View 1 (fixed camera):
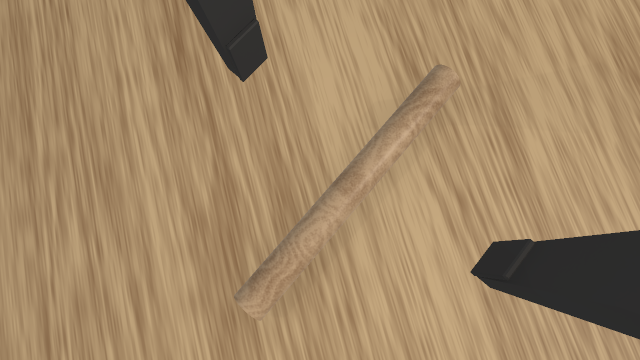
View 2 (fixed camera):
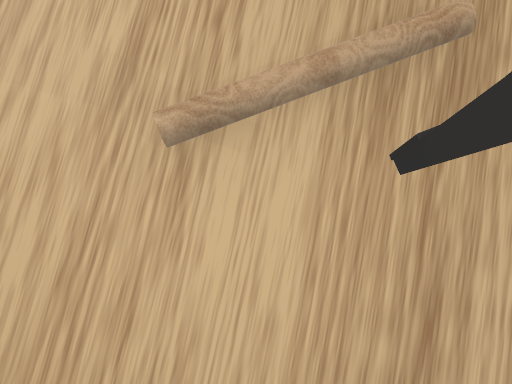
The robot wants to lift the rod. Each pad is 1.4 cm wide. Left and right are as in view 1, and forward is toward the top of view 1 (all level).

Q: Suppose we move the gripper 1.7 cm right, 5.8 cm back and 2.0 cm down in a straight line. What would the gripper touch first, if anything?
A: Nothing
